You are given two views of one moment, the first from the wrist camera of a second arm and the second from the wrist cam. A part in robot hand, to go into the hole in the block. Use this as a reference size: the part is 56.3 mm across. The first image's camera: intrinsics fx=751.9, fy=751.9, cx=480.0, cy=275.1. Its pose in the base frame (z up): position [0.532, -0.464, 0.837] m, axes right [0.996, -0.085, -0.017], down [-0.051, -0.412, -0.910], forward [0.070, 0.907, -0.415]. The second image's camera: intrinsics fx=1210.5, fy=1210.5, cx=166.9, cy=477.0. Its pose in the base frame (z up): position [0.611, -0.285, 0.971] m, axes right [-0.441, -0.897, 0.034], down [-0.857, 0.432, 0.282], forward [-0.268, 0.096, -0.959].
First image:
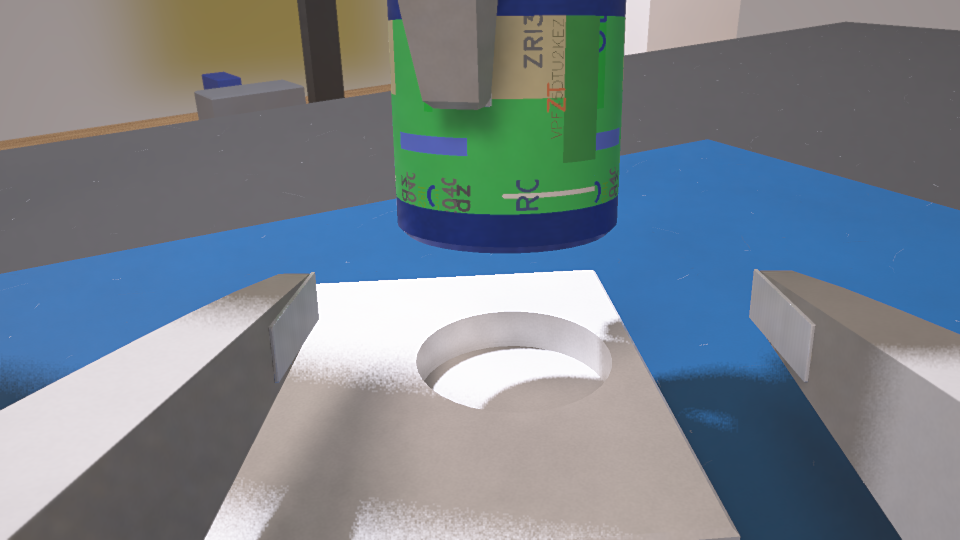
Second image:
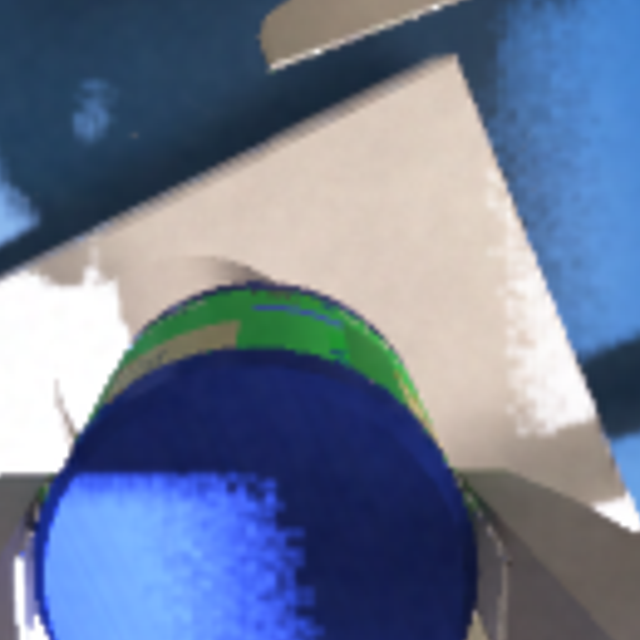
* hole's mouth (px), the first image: (513, 356)
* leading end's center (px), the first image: (506, 226)
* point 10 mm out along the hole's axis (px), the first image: (513, 326)
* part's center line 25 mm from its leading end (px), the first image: (506, 128)
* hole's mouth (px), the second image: (191, 393)
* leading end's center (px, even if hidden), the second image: (257, 440)
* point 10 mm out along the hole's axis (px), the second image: (194, 403)
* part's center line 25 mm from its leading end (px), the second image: (255, 487)
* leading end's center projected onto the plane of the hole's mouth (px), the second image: (235, 387)
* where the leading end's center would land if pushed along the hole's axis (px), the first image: (507, 372)
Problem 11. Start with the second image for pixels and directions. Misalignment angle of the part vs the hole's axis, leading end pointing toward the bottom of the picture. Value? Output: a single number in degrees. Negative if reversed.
-2
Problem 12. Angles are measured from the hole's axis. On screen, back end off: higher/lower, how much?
Lower, 2°
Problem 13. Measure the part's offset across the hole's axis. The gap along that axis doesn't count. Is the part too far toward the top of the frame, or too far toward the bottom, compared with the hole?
Too far toward the top
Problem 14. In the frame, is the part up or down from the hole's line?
It's up from the line in the frame.
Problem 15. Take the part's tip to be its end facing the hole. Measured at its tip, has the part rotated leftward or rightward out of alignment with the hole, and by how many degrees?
Rightward, 7°
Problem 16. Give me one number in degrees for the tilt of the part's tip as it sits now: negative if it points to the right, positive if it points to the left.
-7°
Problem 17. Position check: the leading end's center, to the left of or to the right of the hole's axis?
right
